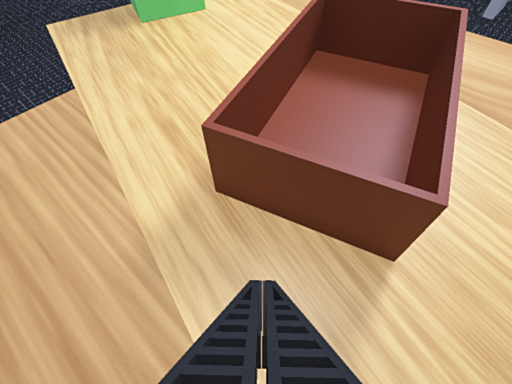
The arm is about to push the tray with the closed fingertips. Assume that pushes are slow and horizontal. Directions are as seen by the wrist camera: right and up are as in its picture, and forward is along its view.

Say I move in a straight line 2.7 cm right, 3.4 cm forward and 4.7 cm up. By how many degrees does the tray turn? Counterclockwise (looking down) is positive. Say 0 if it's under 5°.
0
